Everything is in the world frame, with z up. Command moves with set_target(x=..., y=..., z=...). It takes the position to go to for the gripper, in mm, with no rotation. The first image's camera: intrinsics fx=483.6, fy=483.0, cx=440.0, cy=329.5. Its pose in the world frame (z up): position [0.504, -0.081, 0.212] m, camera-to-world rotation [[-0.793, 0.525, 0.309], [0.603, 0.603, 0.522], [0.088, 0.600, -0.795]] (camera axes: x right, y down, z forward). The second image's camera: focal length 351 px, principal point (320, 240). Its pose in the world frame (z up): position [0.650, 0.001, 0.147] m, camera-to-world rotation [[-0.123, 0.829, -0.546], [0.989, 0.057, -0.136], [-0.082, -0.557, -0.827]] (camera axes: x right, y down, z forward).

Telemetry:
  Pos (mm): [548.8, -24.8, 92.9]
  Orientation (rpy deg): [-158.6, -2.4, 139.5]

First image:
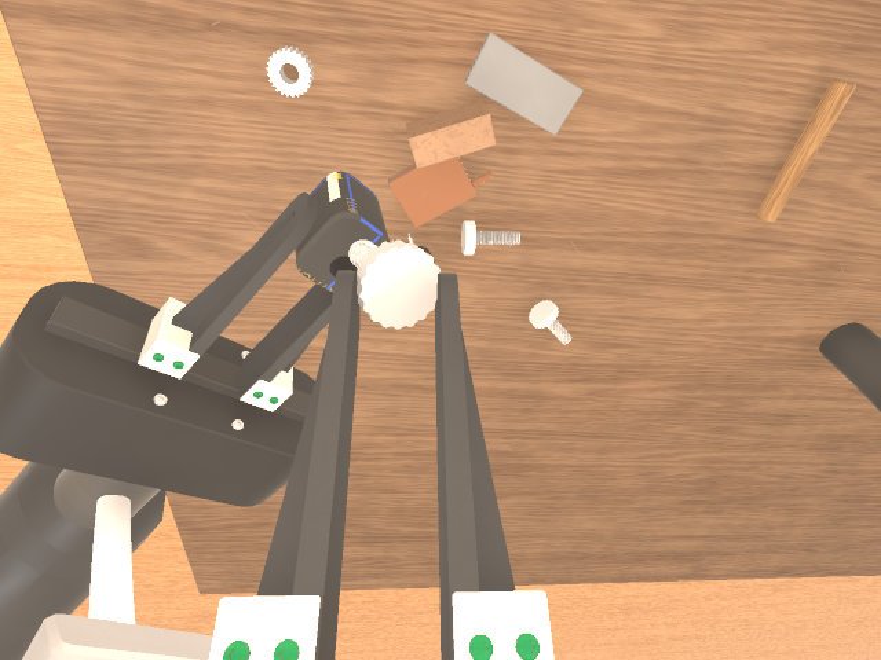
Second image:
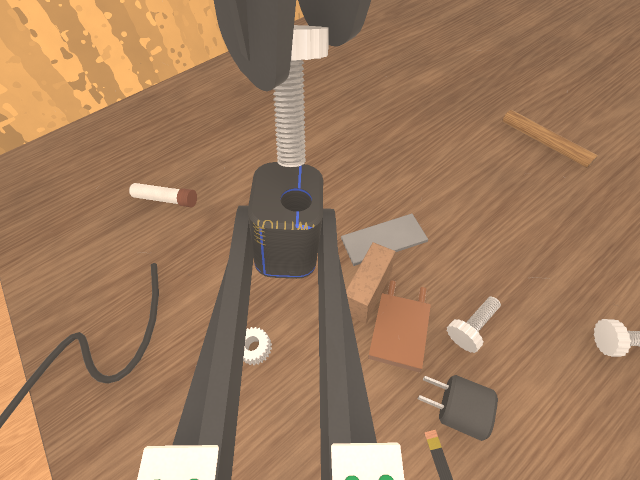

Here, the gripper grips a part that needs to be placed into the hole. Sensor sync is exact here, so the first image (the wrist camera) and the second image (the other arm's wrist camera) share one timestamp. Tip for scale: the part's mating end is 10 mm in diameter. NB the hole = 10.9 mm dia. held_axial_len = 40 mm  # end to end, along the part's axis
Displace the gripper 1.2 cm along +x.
set_target(x=560.8, y=-24.8, z=92.9)
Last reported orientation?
[-158.6, -2.4, 139.5]
